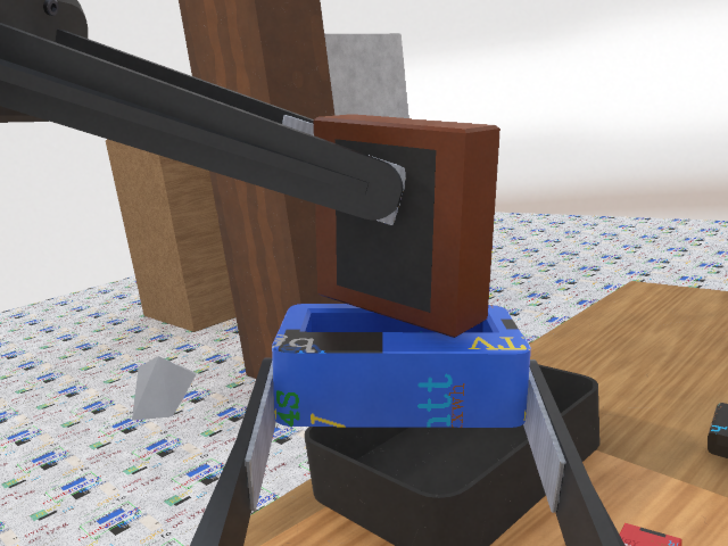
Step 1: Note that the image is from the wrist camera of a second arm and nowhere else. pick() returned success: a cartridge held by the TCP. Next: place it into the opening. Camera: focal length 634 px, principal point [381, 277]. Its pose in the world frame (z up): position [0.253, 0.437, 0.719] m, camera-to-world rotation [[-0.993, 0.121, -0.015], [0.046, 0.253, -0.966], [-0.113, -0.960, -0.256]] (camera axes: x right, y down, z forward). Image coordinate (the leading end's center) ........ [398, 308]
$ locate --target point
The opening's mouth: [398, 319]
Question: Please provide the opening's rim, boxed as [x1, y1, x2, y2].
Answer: [304, 309, 495, 331]
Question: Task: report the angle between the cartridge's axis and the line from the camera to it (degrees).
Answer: 69°
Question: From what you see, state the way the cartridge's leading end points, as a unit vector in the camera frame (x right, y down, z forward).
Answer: [-0.01, 0.95, 0.32]
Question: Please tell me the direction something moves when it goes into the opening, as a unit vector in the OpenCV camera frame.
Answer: [-0.01, 0.97, 0.25]
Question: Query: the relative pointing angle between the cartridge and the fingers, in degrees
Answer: 75°
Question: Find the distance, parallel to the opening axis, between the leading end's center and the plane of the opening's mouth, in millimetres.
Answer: 3 mm
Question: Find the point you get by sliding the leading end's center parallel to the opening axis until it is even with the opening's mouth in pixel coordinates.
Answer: [398, 320]
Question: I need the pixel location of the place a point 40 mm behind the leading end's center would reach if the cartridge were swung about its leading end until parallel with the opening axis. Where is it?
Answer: [400, 157]
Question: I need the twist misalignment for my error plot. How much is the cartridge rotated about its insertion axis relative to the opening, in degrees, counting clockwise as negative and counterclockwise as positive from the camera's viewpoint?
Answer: -40°
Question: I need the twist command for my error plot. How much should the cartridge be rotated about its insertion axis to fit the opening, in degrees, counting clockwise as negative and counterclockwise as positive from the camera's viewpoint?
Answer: 40°
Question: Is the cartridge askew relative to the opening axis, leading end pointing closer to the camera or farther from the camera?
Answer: farther
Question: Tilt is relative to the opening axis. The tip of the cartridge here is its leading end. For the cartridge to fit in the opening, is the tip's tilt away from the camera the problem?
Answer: Yes
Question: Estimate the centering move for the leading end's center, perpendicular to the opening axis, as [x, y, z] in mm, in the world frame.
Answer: [-0.1, -0.2, 0.0]
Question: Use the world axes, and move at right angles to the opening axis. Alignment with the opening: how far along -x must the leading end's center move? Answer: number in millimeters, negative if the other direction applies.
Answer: 0
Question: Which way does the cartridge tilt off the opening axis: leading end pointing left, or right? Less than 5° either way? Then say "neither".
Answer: neither
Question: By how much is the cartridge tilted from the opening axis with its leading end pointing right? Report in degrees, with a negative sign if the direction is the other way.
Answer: 0
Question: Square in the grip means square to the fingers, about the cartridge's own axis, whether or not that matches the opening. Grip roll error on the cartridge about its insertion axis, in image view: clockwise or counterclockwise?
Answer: clockwise
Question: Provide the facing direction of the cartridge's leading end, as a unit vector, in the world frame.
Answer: [0.12, -0.07, -0.99]
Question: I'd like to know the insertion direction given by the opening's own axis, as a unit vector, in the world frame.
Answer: [0.12, 0.00, -0.99]
